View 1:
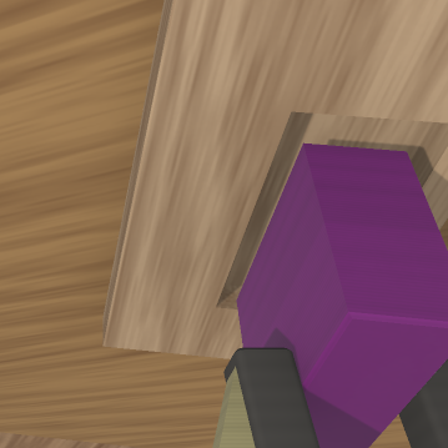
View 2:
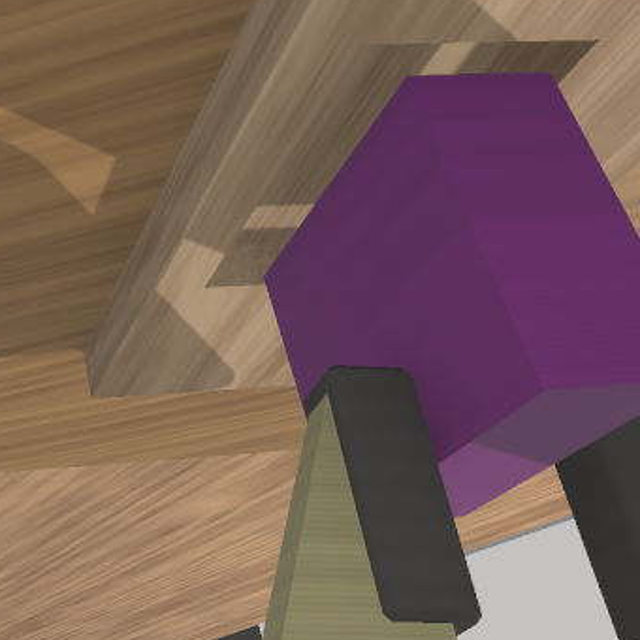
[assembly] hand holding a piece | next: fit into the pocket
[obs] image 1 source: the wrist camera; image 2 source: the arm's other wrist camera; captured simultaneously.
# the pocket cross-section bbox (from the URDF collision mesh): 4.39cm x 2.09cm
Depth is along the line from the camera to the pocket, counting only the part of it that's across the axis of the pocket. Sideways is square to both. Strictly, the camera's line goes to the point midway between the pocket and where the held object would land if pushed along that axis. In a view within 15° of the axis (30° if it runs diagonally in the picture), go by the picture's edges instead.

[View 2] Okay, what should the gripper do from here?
It's lined up and straight, so push it straight in.
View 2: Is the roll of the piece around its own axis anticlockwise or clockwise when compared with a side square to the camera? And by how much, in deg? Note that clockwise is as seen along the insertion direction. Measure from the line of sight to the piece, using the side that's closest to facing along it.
33° clockwise
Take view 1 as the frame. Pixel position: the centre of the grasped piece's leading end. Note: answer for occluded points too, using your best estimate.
x=310, y=232
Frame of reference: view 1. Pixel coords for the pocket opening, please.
x=319, y=229
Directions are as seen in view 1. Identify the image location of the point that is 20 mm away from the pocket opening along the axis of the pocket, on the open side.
x=351, y=347
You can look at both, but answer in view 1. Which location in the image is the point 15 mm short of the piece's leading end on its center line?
x=331, y=318
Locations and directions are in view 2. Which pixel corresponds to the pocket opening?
x=370, y=183
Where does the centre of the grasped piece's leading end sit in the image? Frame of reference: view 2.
x=386, y=183
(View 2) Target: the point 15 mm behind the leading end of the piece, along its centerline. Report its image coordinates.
x=443, y=327
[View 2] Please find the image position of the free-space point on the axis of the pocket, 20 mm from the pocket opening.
x=444, y=381
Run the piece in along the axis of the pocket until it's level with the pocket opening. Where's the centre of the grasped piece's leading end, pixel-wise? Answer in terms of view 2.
x=385, y=180
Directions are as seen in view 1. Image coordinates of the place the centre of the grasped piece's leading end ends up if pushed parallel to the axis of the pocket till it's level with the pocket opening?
x=309, y=230
